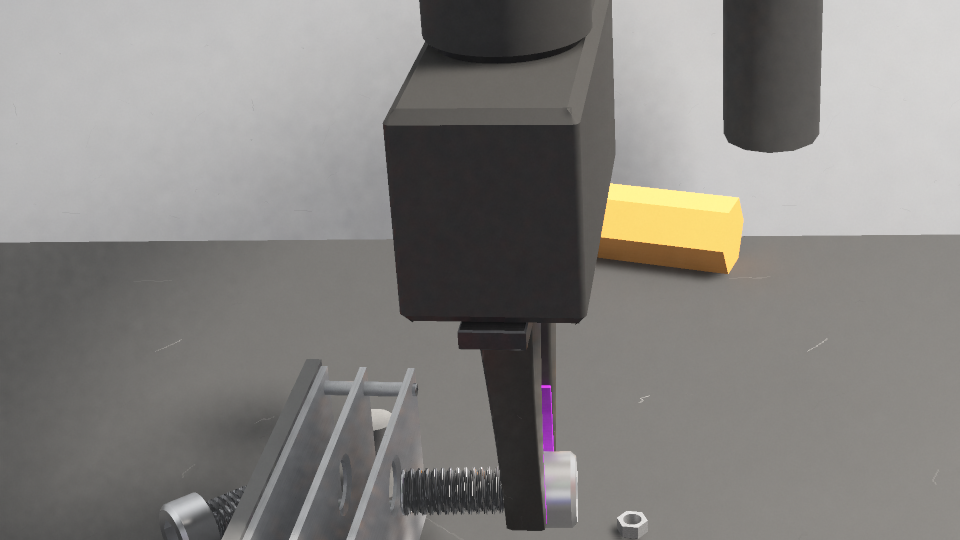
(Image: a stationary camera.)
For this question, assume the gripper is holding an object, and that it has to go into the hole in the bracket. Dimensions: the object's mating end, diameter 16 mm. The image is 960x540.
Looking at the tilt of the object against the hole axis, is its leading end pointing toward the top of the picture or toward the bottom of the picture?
Down
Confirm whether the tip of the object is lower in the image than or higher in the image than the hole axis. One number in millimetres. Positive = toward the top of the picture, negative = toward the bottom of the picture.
-2
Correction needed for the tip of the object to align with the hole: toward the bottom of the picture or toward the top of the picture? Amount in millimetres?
2 mm up
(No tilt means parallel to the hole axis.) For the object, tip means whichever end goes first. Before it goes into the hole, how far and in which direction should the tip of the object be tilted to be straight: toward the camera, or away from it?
3° away from the camera
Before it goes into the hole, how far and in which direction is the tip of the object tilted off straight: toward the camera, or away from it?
3° toward the camera
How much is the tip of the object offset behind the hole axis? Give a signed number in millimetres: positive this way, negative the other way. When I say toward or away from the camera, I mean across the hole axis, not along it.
1
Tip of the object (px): (402, 491)
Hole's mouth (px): (395, 486)
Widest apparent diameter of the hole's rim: 50 px
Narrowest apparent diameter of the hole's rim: 10 px
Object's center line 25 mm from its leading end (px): (478, 490)
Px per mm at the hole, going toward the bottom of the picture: 3.1
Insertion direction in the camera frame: [-0.99, -0.01, 0.15]
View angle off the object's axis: 82 degrees
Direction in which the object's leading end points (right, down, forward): [-1.00, 0.03, 0.09]
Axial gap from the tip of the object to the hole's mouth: 2 mm
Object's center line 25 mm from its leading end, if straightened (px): (478, 494)
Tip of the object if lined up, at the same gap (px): (402, 486)
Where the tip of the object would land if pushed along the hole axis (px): (396, 491)
